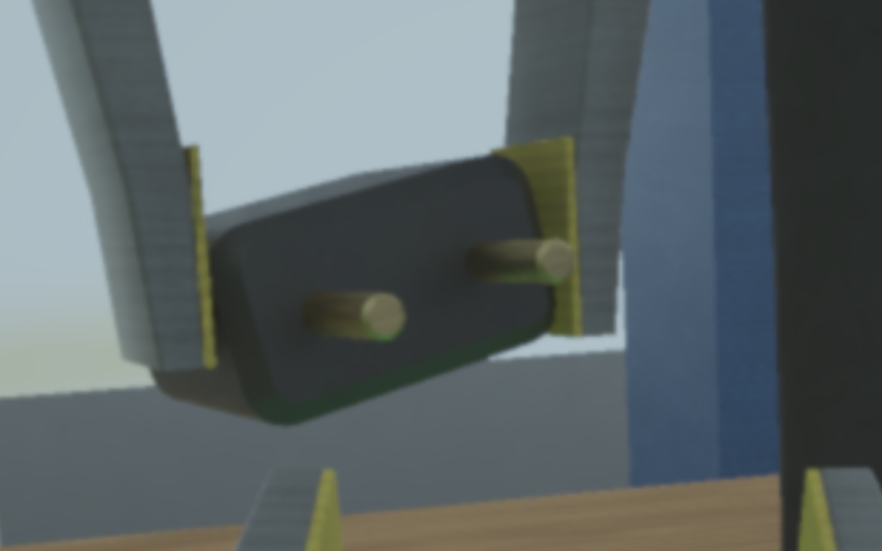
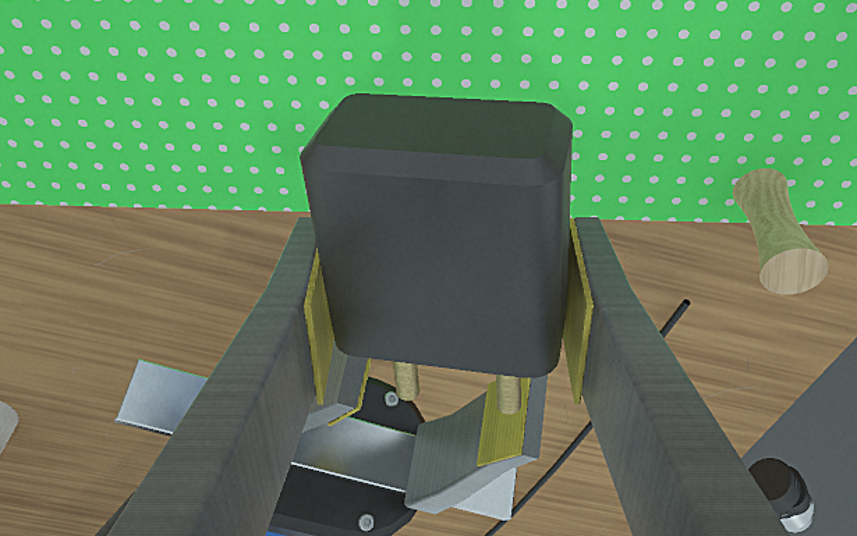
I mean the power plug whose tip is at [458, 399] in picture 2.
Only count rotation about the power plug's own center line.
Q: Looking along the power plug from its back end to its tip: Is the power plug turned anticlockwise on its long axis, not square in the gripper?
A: No
